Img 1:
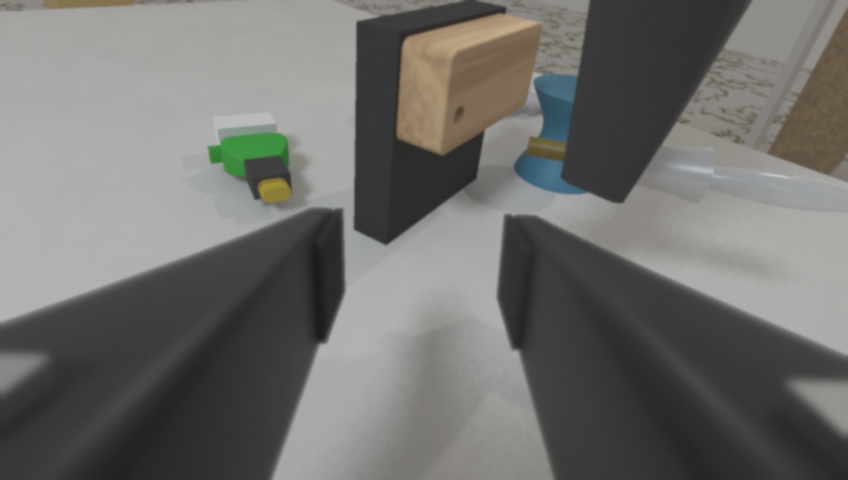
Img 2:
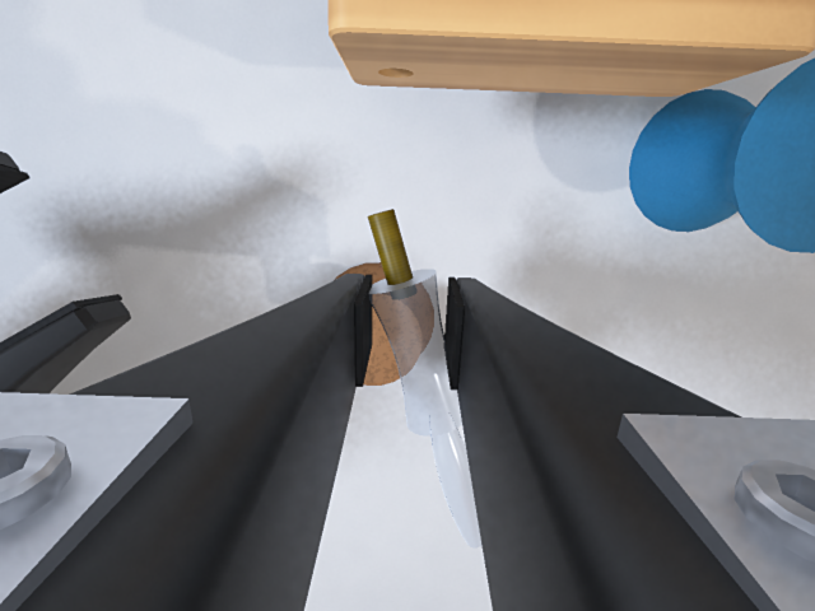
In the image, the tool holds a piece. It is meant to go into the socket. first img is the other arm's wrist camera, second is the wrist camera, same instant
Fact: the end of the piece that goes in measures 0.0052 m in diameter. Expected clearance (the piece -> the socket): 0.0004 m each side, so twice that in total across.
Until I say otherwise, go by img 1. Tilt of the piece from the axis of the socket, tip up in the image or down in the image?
down
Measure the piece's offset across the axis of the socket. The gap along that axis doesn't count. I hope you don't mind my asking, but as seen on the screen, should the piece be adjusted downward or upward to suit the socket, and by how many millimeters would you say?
Upward, 2 mm
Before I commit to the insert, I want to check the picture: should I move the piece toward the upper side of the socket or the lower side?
Move it toward the upper side in the picture.
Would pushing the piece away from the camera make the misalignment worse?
No
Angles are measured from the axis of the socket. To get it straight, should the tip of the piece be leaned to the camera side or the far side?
Lean it 15° to the far side.
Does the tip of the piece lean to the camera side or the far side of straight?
It leans to the camera side, by 15°.
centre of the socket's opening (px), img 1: [458, 115]
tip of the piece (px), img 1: [527, 145]
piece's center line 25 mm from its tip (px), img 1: [624, 162]
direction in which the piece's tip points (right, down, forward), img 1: [-0.96, -0.21, 0.19]
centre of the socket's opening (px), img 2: [395, 73]
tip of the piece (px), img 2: [380, 212]
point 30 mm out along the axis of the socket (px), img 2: [392, 251]
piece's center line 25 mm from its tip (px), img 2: [416, 334]
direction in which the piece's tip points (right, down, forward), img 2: [-0.27, -0.93, -0.25]
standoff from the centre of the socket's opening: 23 mm
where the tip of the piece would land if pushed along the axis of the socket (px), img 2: [382, 74]
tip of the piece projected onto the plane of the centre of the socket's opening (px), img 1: [454, 121]
